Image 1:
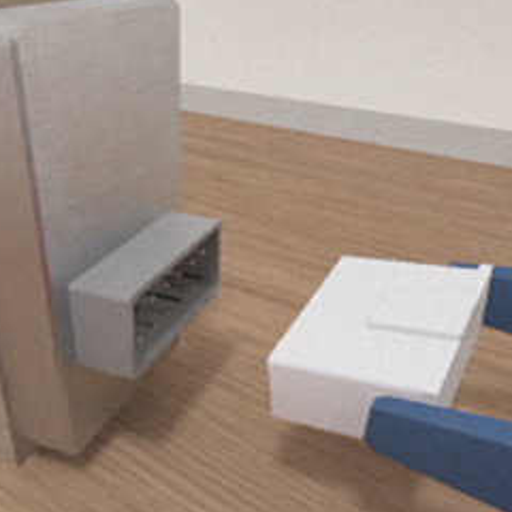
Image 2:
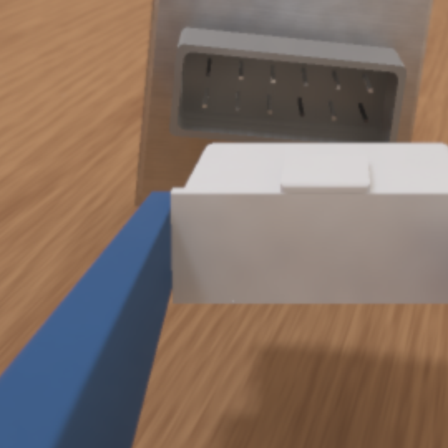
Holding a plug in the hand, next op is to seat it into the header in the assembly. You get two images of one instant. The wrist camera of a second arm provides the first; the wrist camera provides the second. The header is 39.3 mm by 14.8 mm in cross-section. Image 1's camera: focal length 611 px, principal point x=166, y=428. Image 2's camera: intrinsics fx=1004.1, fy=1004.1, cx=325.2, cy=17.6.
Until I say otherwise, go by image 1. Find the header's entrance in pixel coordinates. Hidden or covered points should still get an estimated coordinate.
x=180, y=294
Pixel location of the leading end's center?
x=309, y=332
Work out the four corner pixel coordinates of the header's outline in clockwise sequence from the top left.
x=132, y=302, x=219, y=226, x=216, y=289, x=136, y=373
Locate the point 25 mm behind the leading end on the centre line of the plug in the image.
x=441, y=355
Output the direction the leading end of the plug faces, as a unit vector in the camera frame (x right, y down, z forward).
[-0.84, -0.24, 0.49]
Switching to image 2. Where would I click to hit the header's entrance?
x=288, y=100
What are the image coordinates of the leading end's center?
x=327, y=187
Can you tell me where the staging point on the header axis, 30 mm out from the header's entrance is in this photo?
x=296, y=161
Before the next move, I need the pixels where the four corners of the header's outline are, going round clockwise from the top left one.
x=184, y=51, x=399, y=72, x=388, y=148, x=176, y=129
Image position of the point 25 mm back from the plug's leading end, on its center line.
x=325, y=239
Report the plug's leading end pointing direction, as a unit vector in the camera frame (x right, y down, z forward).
[0.01, -0.11, 0.99]
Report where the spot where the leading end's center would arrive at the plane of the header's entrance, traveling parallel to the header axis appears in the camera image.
x=316, y=132
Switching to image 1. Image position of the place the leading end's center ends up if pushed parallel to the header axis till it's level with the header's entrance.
x=192, y=307
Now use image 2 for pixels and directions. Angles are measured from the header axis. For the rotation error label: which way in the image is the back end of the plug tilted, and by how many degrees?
Left, 3.9°
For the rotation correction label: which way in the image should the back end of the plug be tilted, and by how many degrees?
Right, 3.9°
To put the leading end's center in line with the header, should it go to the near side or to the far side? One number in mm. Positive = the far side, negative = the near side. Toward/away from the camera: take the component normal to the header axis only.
-7
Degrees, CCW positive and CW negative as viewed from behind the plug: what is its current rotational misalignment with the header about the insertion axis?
7.1°
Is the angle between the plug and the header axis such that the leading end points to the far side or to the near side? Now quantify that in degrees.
far side, 7.5 deg
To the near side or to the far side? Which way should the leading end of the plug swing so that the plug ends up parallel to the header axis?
near side
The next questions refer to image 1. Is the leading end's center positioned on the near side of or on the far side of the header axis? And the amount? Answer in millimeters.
far side, 8 mm
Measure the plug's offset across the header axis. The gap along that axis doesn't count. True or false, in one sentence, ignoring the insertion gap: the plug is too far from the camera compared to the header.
True, it is too far from the camera.
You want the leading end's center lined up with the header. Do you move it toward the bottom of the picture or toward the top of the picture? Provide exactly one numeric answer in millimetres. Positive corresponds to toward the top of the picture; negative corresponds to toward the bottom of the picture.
2
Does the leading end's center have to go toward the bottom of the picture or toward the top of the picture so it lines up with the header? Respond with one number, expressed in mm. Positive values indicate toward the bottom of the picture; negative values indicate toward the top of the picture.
-2
